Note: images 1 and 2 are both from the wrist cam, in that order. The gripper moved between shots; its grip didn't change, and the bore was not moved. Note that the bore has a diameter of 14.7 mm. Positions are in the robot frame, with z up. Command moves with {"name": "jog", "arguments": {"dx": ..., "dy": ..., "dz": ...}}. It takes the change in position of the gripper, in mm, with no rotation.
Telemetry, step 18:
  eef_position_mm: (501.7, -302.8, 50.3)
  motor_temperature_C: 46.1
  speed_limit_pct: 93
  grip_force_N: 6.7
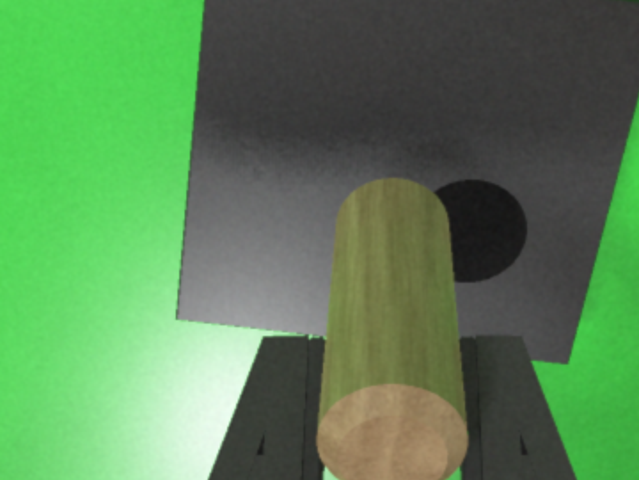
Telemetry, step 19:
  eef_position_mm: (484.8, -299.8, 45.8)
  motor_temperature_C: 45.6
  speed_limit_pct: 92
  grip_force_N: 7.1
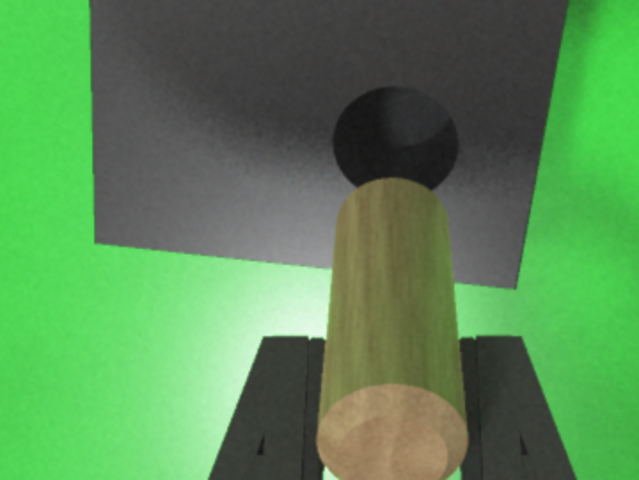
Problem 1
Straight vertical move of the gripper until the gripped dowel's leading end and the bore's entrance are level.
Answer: {"name": "jog", "arguments": {"dx": 0.0, "dy": 0.0, "dz": -9.4}}
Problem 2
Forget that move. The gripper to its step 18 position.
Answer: {"name": "jog", "arguments": {"dx": 16.9, "dy": -3.0, "dz": 4.5}}
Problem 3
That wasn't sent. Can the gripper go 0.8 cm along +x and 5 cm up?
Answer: {"name": "jog", "arguments": {"dx": 8.0, "dy": 0.0, "dz": 50.0}}
